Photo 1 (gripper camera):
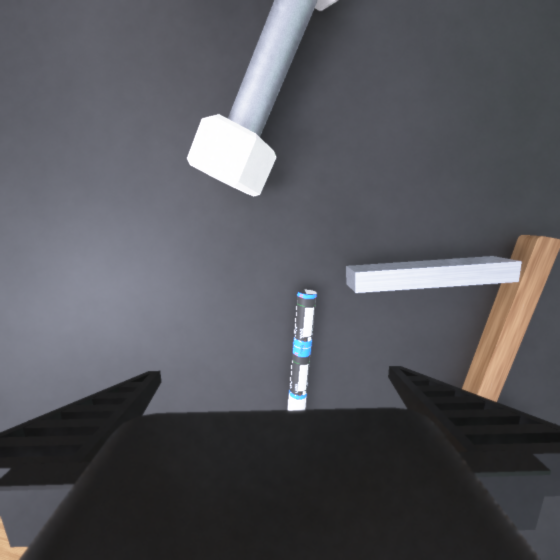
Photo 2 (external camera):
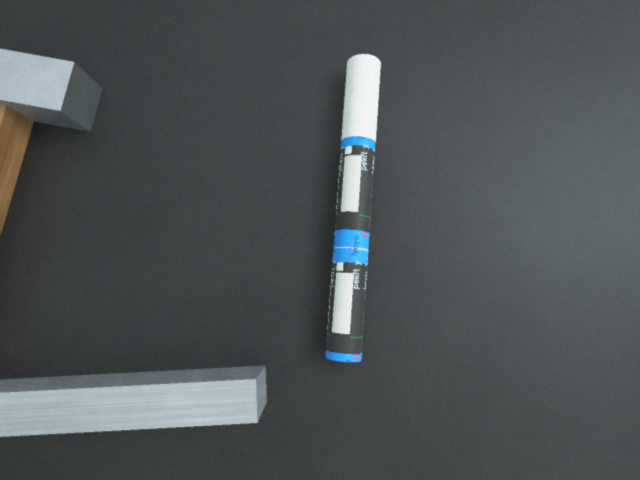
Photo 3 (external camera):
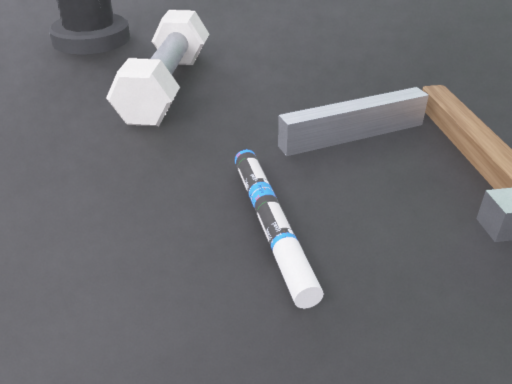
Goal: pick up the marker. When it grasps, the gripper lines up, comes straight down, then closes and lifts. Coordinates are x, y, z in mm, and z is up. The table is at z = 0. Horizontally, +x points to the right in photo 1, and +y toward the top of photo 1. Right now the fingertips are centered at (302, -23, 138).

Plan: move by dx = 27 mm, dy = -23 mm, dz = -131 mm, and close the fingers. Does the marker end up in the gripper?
Yes.
